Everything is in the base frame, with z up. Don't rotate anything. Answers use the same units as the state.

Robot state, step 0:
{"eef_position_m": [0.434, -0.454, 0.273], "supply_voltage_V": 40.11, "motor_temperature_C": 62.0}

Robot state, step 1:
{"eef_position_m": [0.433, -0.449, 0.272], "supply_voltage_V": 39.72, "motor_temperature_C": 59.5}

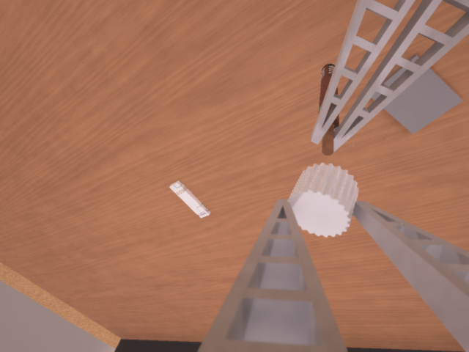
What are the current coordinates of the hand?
[0.433, -0.449, 0.272]
